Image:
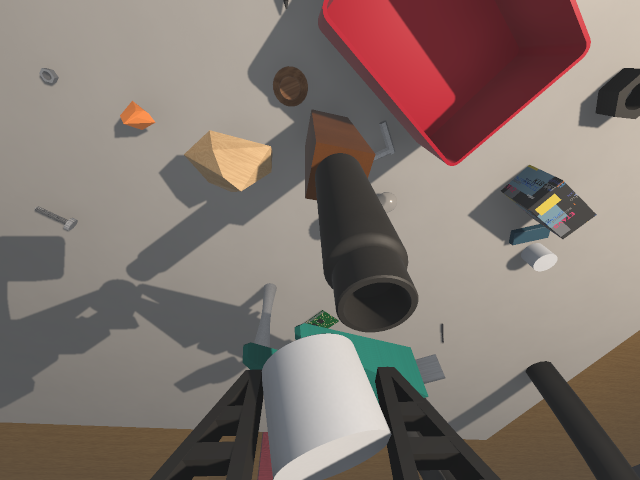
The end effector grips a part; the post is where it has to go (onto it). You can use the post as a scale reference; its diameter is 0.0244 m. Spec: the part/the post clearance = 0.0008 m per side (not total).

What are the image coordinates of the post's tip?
[377, 307]
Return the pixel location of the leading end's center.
[309, 362]
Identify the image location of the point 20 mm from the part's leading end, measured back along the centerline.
[329, 437]
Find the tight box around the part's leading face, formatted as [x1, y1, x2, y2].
[261, 332, 353, 388]
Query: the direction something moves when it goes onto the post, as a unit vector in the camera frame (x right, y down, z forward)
[-0.05, -0.56, 0.82]
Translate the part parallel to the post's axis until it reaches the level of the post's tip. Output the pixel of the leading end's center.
[309, 344]
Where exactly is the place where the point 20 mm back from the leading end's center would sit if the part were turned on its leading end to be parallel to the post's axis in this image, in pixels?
[311, 440]
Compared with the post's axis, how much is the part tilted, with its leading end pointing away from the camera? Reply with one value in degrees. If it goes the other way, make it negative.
-5
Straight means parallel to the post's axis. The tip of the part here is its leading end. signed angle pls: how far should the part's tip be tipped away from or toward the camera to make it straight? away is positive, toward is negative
+5°
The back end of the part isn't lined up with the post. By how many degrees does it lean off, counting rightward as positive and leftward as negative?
+13°
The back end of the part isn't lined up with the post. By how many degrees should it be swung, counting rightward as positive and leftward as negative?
-13°
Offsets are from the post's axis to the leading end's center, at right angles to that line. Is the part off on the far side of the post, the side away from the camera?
Yes
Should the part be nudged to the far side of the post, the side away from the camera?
No
